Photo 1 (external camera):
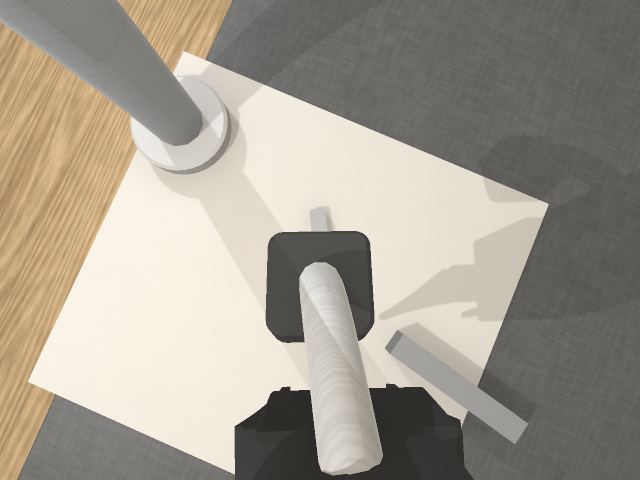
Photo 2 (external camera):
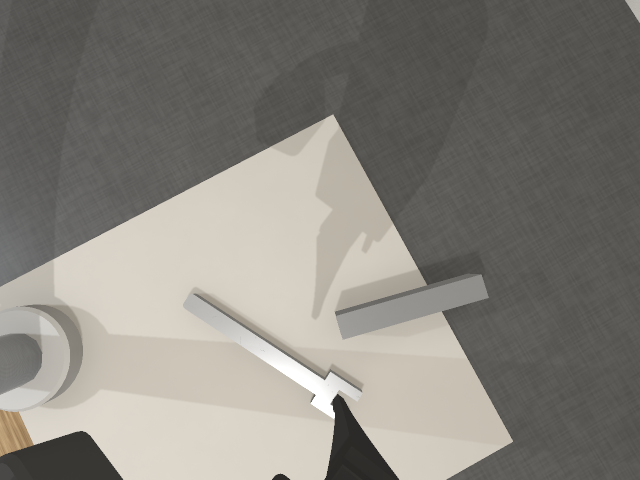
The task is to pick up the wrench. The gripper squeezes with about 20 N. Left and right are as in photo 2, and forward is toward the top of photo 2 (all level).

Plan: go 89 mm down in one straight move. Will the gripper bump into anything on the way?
No
